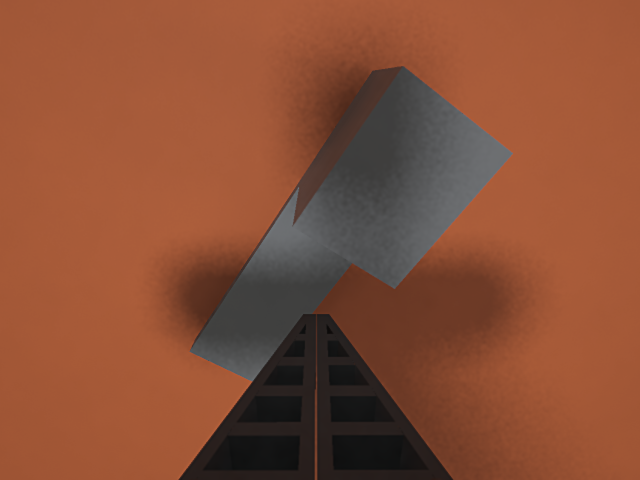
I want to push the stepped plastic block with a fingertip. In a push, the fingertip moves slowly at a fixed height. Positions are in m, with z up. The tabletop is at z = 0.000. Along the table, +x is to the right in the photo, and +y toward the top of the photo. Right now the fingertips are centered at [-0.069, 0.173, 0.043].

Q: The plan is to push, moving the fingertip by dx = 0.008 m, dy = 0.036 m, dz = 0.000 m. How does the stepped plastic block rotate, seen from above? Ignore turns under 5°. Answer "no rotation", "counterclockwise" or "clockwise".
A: no rotation

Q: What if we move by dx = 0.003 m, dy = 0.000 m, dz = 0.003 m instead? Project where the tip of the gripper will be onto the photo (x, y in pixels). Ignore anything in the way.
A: [327, 326]

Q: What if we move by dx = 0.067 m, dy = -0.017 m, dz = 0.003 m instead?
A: [527, 369]
